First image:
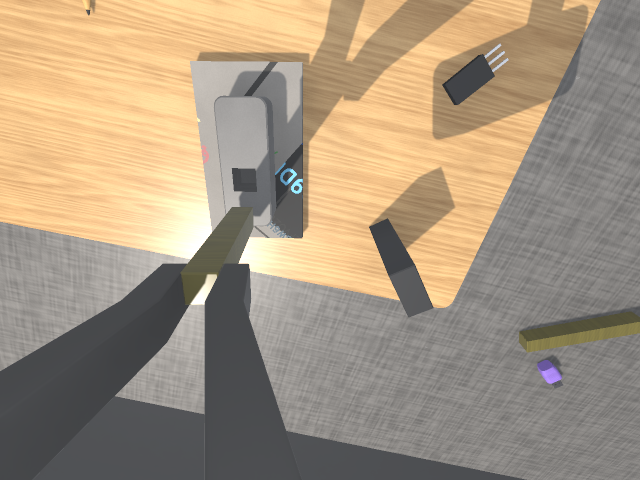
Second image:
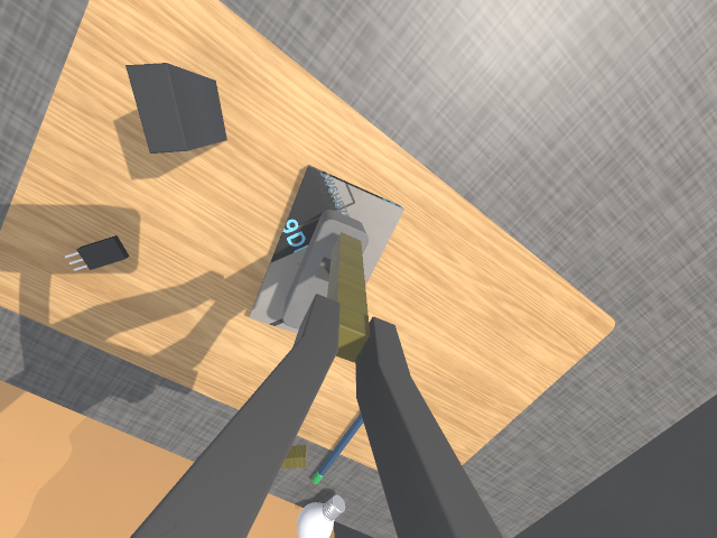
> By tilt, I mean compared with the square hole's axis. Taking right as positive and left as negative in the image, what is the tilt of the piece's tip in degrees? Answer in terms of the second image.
5.1°

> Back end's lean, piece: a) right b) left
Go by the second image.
b

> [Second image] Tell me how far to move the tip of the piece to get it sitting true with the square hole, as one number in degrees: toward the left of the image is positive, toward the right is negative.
5.1°

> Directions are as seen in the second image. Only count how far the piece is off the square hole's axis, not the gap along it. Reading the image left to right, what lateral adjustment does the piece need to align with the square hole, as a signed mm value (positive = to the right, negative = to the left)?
-12.6 mm

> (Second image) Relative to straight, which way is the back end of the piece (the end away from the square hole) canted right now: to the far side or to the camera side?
Far side

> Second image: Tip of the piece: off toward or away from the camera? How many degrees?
Toward, 1.5°

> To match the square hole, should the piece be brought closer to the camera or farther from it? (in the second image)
Farther
